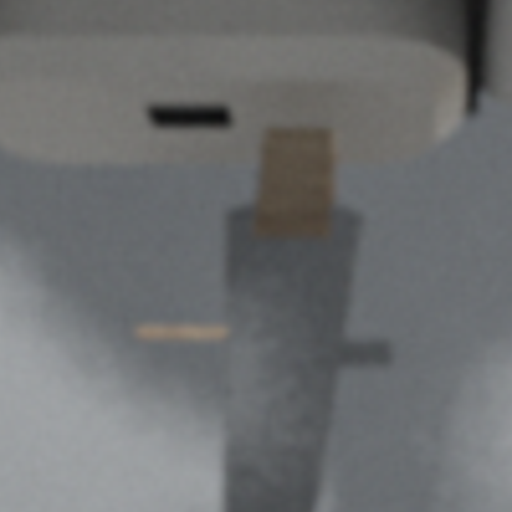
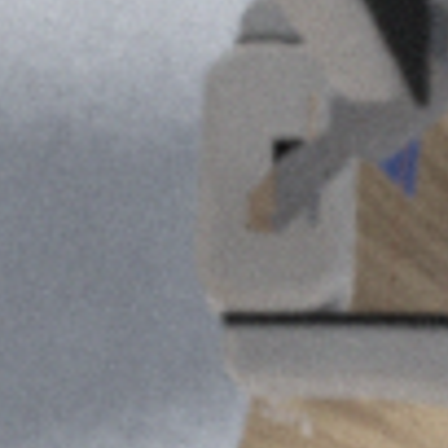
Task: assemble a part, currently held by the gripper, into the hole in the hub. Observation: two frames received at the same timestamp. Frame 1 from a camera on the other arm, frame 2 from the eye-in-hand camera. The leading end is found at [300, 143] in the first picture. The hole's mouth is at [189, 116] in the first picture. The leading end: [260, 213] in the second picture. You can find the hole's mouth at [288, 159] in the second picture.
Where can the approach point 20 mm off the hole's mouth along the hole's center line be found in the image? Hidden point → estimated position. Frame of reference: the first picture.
[177, 408]
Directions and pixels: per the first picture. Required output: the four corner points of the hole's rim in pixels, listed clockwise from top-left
[144, 104], [228, 104], [233, 127], [152, 127]
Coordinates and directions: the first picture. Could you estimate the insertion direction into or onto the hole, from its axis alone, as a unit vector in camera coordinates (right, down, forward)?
[0.00, -0.96, 0.29]
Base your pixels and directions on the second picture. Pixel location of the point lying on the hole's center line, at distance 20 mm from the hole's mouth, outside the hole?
[279, 97]
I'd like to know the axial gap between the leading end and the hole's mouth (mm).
1 mm
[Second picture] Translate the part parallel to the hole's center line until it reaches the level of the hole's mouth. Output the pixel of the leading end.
[261, 215]
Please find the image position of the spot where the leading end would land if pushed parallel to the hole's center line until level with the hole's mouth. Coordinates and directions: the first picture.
[301, 133]
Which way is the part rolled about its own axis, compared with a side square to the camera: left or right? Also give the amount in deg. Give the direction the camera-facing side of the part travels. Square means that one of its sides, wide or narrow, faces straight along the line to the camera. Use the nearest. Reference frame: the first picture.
Hard to tell from this view: somewhere between 32 degrees left and 2 degrees right. A closer look or another angle would help.
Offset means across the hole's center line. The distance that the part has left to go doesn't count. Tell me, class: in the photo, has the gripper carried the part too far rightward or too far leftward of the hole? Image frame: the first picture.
It has carried it too far rightward.
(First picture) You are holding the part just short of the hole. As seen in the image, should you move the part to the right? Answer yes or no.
No
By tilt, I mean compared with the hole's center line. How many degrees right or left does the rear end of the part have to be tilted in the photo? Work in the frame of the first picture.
3° right.
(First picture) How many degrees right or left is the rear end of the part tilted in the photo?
3° left.
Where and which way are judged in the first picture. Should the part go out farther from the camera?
No
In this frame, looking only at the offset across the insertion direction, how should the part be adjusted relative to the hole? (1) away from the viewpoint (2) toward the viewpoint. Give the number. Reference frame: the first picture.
2
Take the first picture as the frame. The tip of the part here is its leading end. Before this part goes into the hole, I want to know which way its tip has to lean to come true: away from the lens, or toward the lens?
Toward the lens
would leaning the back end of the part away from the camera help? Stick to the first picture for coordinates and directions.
yes
